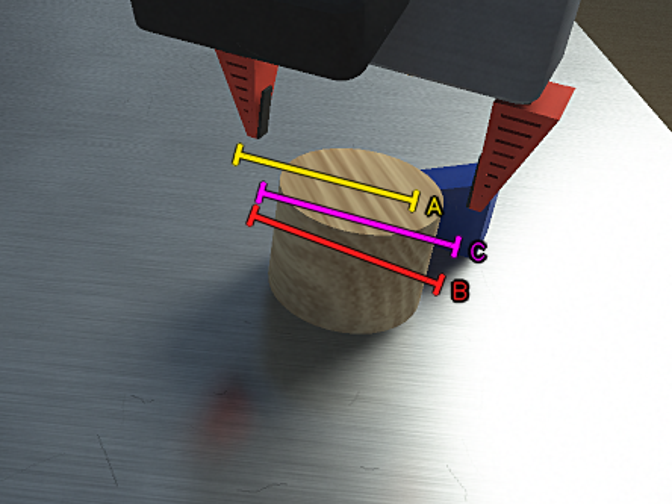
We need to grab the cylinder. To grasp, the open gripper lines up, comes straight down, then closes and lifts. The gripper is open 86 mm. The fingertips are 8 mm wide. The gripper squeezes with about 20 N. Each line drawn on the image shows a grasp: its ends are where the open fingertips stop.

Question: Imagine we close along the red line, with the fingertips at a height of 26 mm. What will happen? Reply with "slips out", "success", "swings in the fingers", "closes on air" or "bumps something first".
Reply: success
